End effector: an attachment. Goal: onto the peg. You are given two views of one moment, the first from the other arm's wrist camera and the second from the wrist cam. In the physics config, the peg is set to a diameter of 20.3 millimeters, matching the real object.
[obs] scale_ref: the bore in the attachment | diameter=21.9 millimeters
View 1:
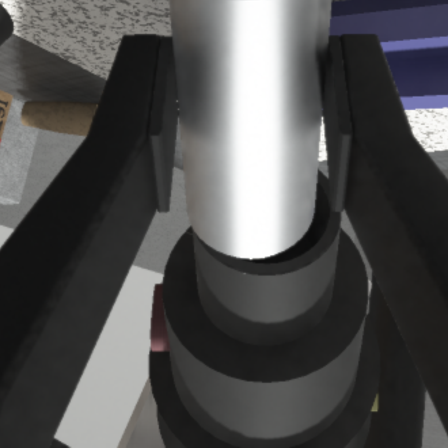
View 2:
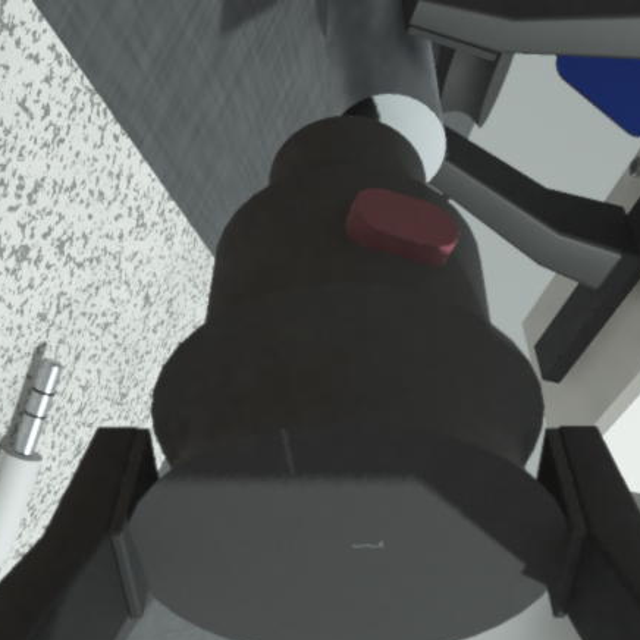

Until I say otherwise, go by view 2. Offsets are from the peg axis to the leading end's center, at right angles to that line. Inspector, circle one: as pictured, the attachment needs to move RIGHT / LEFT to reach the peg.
Right
